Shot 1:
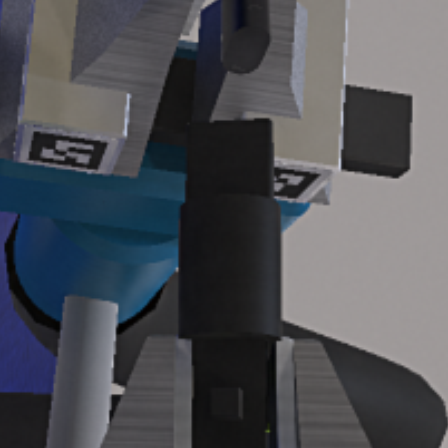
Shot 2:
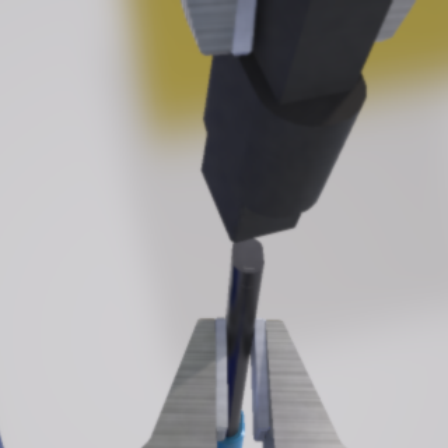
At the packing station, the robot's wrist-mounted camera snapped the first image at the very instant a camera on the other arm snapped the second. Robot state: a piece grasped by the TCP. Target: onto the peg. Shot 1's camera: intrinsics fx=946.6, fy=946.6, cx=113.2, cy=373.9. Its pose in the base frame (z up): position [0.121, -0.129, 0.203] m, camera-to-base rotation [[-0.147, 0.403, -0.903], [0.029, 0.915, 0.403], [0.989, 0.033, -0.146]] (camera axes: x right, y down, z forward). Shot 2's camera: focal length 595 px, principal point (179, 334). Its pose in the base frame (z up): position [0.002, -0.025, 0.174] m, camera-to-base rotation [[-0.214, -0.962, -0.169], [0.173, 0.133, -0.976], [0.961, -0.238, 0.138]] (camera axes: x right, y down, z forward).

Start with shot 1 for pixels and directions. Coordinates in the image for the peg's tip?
(246, 50)
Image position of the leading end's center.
(232, 140)
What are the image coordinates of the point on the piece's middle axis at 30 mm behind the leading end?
(231, 387)
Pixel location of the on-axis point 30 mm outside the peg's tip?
(250, 258)
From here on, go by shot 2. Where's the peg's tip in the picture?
(248, 254)
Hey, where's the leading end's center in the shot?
(247, 198)
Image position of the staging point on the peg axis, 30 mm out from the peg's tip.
(271, 69)
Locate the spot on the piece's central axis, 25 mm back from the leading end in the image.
(290, 50)
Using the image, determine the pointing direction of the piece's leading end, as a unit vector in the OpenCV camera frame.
[-0.07, 0.39, 0.92]
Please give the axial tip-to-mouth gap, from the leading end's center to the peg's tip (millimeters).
13 mm
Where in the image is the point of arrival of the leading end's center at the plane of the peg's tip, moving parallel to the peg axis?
(240, 263)
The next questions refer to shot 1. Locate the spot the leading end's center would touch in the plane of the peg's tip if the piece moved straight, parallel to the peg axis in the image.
(231, 60)
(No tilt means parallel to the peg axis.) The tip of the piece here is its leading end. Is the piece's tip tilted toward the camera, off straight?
Yes.
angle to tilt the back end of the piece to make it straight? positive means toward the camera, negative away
+17°
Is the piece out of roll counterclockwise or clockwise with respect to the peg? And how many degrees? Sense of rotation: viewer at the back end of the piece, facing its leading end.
Counterclockwise, 20°
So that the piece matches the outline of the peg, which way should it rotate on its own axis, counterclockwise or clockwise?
Clockwise
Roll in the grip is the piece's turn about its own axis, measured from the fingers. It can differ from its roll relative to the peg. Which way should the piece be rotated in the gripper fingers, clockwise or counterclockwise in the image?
Clockwise
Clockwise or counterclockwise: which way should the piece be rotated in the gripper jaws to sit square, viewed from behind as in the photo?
Clockwise
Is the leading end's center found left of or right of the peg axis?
Left
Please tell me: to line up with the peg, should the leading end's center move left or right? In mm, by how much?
Right, 2 mm
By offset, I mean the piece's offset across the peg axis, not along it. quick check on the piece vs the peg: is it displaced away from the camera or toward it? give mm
away from the camera, 1 mm
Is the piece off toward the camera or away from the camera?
away from the camera
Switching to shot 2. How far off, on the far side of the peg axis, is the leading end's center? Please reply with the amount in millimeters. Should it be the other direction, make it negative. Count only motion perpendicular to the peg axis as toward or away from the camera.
-2
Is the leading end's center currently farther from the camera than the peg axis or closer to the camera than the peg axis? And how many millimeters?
Closer, 2 mm
